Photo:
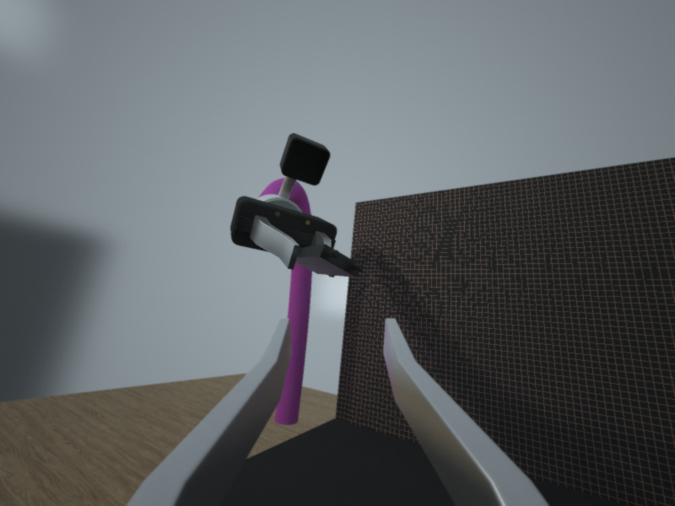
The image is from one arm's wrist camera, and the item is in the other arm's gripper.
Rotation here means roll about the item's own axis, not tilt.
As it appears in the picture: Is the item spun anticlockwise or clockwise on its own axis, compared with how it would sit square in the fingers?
Clockwise
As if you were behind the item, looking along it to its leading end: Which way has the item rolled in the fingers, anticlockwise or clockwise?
Anticlockwise
